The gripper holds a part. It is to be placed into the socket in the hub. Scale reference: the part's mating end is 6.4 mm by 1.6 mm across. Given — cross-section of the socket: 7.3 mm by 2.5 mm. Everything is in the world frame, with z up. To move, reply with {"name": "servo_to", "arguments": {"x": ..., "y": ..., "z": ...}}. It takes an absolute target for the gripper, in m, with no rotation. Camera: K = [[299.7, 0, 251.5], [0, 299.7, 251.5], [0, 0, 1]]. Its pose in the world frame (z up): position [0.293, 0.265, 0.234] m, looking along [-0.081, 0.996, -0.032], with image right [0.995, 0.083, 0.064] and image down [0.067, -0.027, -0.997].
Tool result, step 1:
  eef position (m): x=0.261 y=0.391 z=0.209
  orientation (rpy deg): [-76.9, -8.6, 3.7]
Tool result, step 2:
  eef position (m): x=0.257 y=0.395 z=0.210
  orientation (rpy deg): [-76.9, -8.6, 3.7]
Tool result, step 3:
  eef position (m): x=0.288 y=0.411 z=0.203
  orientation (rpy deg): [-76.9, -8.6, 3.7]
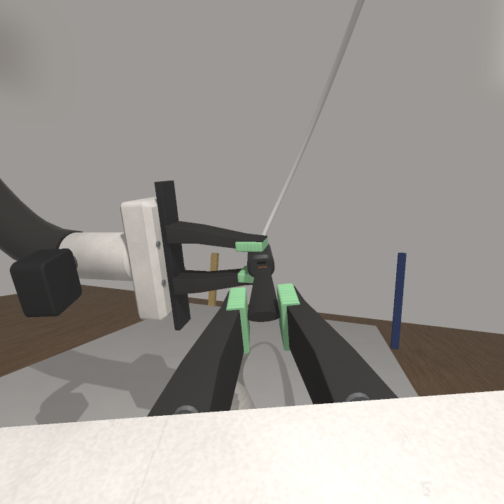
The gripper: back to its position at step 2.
{"name": "servo_to", "arguments": {"x": 0.257, "y": 0.395, "z": 0.210}}

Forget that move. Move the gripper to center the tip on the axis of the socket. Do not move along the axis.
{"name": "servo_to", "arguments": {"x": 0.288, "y": 0.411, "z": 0.201}}

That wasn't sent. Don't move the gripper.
{"name": "servo_to", "arguments": {"x": 0.288, "y": 0.411, "z": 0.203}}
